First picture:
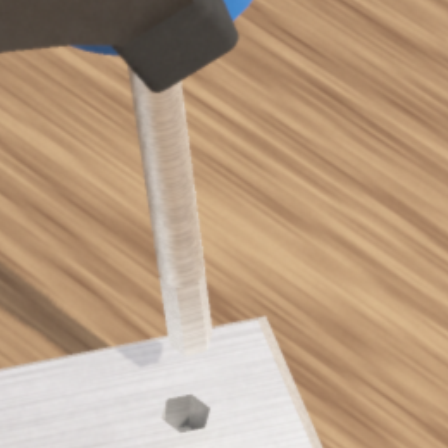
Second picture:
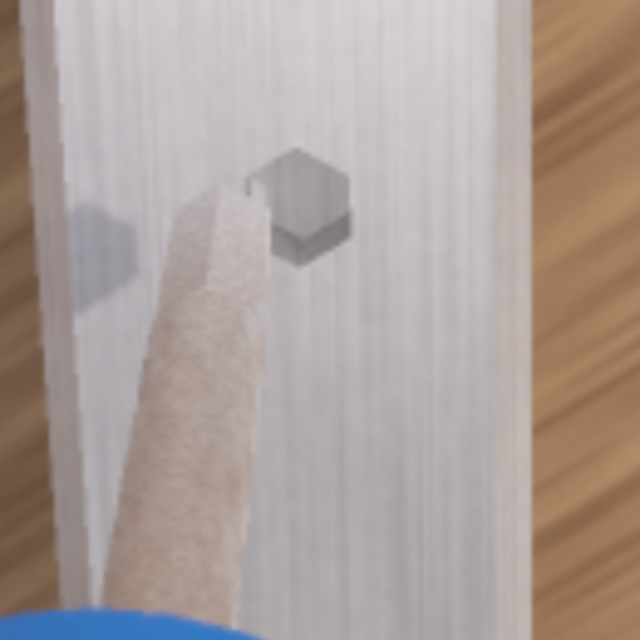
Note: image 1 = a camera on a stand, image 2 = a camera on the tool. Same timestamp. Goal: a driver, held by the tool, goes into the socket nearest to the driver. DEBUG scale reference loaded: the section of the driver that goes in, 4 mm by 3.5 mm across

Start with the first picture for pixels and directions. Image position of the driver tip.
(191, 340)
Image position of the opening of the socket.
(185, 413)
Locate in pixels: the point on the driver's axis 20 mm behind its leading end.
(170, 192)
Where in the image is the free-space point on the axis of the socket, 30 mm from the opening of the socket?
(211, 185)
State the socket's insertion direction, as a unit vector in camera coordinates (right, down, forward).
[-0.08, 0.61, 0.79]
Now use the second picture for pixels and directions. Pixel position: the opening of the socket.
(297, 208)
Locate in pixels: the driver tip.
(223, 232)
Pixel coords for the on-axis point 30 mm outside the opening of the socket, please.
(269, 432)
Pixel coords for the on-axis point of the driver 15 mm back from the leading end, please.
(197, 410)
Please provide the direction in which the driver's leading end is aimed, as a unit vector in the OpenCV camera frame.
[0.01, -0.57, 0.82]
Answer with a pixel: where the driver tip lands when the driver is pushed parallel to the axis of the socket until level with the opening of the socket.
(233, 189)
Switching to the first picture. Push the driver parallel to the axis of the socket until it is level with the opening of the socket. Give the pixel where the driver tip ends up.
(185, 391)
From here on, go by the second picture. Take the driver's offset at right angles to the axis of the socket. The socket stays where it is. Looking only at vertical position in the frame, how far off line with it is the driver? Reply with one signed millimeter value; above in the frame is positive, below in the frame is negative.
+1 mm
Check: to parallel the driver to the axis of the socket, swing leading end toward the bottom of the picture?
Yes
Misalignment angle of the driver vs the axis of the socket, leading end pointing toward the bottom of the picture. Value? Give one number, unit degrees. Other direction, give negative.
-9
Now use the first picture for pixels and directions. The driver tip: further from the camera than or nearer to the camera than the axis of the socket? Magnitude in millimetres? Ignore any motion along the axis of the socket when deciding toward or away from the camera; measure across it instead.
3 mm further
